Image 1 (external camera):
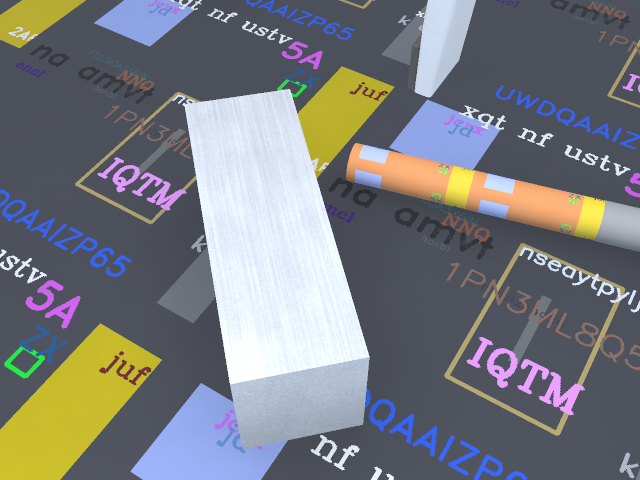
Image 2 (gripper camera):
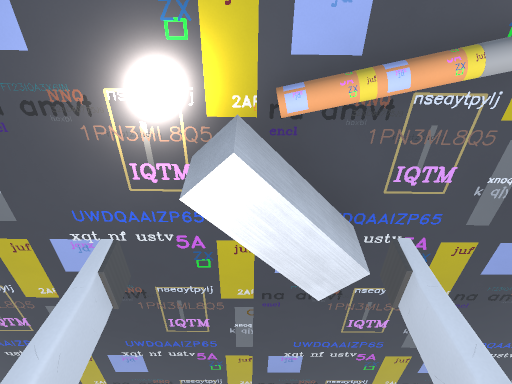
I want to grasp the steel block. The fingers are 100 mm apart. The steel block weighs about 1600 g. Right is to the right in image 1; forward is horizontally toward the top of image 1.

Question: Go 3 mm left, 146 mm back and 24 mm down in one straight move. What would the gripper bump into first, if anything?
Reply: Nothing
